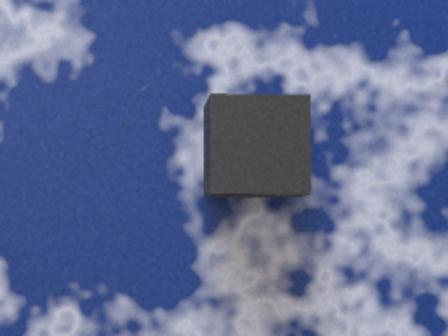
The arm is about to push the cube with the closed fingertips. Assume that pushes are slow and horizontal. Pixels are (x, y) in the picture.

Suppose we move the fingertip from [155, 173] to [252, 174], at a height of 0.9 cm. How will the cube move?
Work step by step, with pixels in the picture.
In the picture, it goes mostly right.
The center of mass is at [254, 148].
The push's line passes below the center of mass.
Pushing right, below the center of mass, turns it counterclockwise.
Answer: It slides, and turns counterclockwise by about 55° (seen from above).
